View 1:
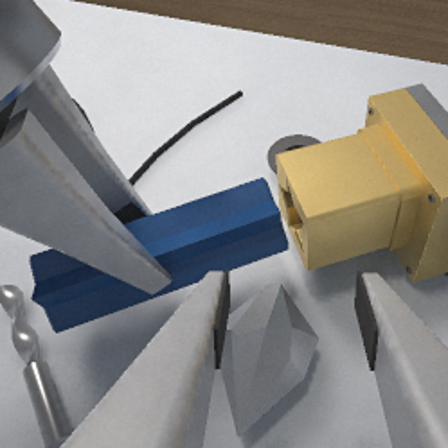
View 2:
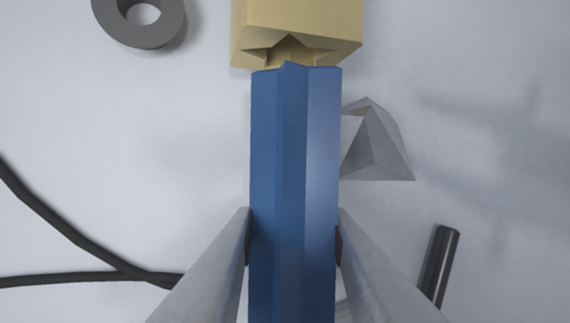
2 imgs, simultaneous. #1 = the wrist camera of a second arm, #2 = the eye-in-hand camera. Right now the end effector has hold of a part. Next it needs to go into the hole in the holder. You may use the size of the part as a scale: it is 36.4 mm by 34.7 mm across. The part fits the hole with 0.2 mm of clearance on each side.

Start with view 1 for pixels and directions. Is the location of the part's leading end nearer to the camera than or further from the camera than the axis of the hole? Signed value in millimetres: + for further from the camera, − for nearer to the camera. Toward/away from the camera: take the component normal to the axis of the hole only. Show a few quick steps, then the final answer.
View 1: leading end at (276, 212), hole at (291, 213)
View 2: leading end at (298, 71), hole at (289, 56)
Let g be the gap along the axis, d the offset away from view 1's camera, and s the offset downward in view 1
s ≈ -2.2 mm
In view 1 it looks 6.9 mm out along the axis: 0.98 g + 0.19 d = 6.9
In view 2 it looks 3.6 mm across the axis (right is positive): -0.81 d + 0.58 s = 3.6
Solving: g = 8.2 mm, d = -6.0 mm
=> -6.0

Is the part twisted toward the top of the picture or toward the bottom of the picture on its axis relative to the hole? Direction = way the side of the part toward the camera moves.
Up

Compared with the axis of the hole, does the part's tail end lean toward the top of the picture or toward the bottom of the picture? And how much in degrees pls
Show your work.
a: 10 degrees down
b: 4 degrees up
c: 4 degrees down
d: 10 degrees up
Leading end at (276, 212)
50 mm back along its center line: (177, 247)
If it were straight, that would be at (174, 241)
The difference has a component of 6.9 px toward the bottom of the picture
At about 2.13 px/mm, that's 6.9 / 2.13 = 3.2 mm
Its tail end leans asin(3.2 / 50) = 4° that way, so its leading end points toward the top of the picture
=> c

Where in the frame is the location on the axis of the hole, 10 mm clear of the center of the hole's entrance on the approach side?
(272, 218)

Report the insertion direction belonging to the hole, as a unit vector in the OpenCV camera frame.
[0.95, -0.26, 0.18]

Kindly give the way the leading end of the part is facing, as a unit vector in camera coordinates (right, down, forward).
[0.94, -0.33, 0.13]

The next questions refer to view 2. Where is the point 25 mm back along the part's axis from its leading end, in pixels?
(297, 133)

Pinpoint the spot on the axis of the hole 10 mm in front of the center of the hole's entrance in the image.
(289, 79)

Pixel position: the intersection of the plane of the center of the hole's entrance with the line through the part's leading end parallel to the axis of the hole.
(298, 51)

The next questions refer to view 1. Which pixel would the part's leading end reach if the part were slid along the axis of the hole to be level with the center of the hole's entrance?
(292, 208)

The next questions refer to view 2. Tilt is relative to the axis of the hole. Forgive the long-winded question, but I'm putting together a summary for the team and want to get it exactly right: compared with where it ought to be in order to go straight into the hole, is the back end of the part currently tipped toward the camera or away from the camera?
Away

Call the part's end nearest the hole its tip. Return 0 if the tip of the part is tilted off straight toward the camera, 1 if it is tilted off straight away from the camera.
0
